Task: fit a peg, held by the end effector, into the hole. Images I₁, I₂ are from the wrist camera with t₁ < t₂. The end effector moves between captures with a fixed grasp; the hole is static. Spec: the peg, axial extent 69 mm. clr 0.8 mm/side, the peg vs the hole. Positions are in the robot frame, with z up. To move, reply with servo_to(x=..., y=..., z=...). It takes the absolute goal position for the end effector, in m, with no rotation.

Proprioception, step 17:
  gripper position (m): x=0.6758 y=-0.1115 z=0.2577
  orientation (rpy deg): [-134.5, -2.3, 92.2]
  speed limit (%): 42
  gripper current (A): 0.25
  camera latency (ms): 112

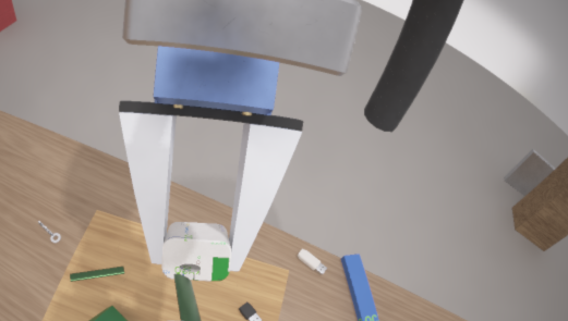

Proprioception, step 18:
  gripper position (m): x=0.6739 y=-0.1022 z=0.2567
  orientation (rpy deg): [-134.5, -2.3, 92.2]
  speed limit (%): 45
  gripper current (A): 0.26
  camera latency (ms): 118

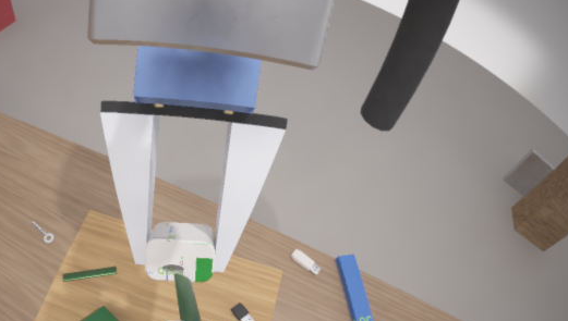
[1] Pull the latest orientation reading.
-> [-134.5, -2.3, 92.2]

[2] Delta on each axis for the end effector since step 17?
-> x=-0.0019 y=0.0093 z=-0.0010
